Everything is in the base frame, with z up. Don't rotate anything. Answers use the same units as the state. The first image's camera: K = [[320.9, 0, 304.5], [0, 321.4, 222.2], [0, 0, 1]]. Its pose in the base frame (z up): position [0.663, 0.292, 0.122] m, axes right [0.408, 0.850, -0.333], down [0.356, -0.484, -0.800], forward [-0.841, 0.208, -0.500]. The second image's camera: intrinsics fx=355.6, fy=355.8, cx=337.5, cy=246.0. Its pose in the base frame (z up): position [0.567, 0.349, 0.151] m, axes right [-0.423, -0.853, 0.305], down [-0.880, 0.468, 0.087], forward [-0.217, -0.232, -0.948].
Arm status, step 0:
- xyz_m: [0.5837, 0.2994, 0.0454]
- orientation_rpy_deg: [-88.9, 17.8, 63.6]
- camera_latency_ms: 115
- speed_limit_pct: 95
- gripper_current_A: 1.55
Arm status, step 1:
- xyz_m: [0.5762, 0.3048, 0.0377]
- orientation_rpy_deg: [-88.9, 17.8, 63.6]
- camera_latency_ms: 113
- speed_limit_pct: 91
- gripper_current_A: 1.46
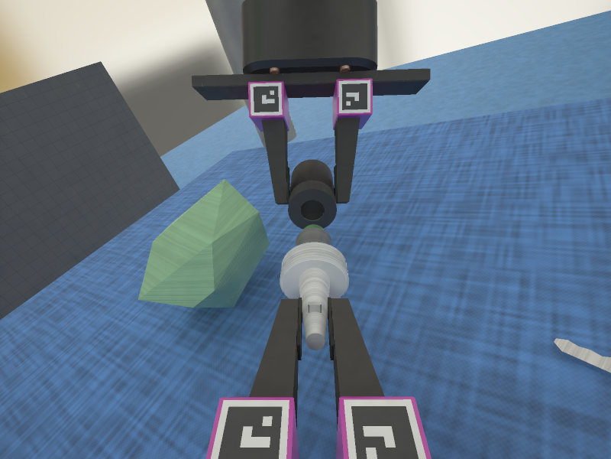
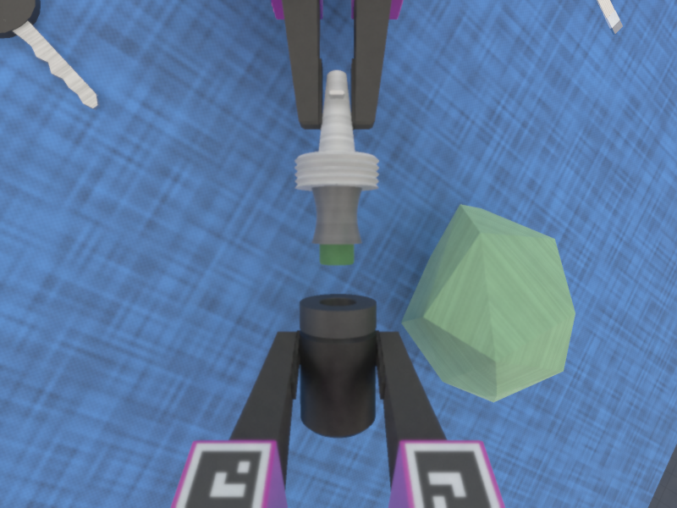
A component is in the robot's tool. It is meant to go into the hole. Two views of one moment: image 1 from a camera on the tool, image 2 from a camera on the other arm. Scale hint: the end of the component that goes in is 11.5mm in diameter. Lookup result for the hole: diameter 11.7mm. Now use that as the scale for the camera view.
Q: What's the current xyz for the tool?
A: [0.5762, 0.3048, 0.0377]
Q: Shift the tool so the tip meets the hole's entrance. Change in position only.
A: [-0.0095, 0.0065, 0.0061]
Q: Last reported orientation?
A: [-88.9, 17.8, 63.6]
